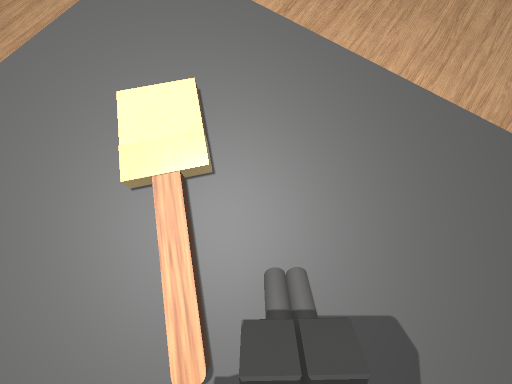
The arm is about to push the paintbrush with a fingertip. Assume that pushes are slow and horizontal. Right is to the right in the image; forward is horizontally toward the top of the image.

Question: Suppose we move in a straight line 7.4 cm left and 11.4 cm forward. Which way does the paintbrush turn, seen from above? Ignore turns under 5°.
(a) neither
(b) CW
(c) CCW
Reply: c

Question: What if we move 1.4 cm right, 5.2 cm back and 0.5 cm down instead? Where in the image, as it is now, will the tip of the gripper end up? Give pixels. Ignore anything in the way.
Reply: [313, 380]
